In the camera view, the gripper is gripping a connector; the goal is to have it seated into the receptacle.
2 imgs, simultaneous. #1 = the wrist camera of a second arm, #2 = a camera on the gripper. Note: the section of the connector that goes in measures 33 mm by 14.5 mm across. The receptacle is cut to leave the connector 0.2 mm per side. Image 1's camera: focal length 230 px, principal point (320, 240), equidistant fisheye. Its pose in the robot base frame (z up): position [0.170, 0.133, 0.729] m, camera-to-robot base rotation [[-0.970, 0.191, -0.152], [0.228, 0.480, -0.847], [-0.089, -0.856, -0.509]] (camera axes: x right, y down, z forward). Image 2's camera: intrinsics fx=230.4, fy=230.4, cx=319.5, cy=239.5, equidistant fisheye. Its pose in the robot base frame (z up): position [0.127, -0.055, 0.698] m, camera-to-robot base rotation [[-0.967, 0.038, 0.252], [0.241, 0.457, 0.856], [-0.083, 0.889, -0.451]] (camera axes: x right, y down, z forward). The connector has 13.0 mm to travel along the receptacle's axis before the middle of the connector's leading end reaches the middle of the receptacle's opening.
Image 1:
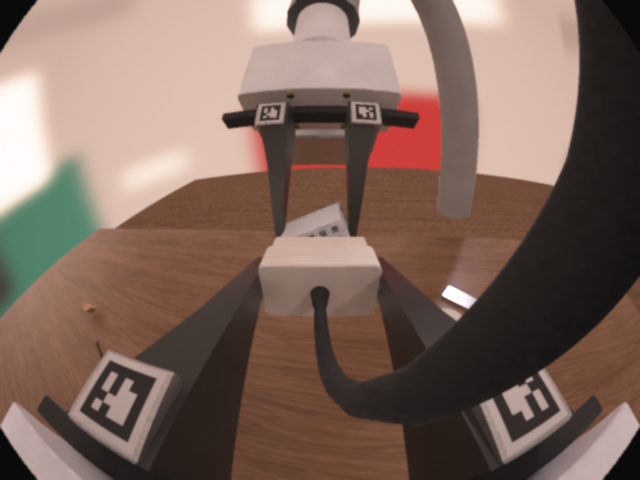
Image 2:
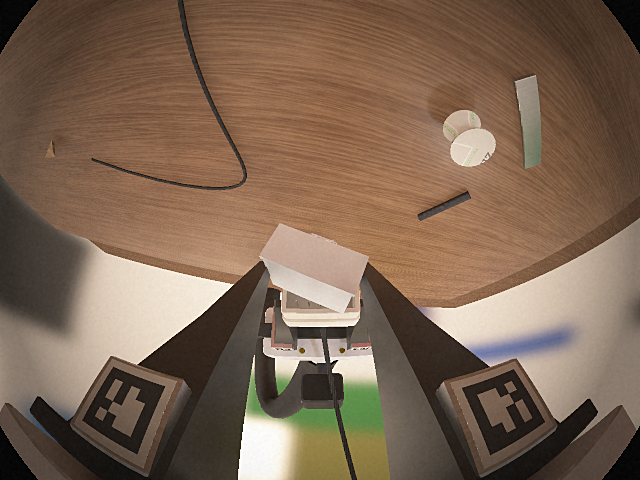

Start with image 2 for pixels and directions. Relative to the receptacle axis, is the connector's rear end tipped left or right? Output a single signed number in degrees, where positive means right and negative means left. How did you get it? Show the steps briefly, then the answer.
Leading end at (313, 285)
20 mm back along its center line: (314, 264)
If it were straight, that would be at (311, 264)
The difference has a component of 2.3 px right
At about 2.79 px/mm, that's 2.3 / 2.79 = 0.8 mm
Its rear end leans asin(0.8 / 20) = 2° that way, so its leading end points left
So: +2
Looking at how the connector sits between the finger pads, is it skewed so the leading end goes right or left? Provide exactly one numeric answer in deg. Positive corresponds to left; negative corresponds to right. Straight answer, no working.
0
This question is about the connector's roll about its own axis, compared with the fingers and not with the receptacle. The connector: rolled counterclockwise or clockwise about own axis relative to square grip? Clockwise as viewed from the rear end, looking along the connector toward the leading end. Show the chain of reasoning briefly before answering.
Across its leading end, its midline runs from (280, 270) to (349, 299)
Square in the fingers, that would run from (276, 284) to (351, 284)
So it's rolled about 23° clockwise
So: Clockwise
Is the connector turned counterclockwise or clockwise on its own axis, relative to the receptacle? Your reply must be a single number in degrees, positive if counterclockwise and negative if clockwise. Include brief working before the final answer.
Across its leading end, its midline runs from (280, 270) to (349, 299)
Matched to the receptacle, that would run from (276, 284) to (351, 284)
So it's rolled about 23° clockwise
So: -23
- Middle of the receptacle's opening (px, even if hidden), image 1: (320, 256)
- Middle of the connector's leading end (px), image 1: (314, 243)
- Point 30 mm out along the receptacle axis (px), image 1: (320, 230)
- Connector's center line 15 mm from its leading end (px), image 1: (316, 231)
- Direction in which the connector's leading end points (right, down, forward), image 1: [-0.04, 0.42, -0.90]
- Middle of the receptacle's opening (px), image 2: (320, 294)
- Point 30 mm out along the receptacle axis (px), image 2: (319, 267)
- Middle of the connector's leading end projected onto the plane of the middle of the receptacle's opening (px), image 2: (314, 294)
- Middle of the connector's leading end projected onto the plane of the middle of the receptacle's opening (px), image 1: (313, 256)
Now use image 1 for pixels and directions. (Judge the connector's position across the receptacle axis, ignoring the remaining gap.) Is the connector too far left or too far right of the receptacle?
left
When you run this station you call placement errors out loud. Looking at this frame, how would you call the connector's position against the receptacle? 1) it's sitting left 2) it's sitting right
1
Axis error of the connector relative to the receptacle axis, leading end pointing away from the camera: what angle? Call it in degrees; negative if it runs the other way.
0
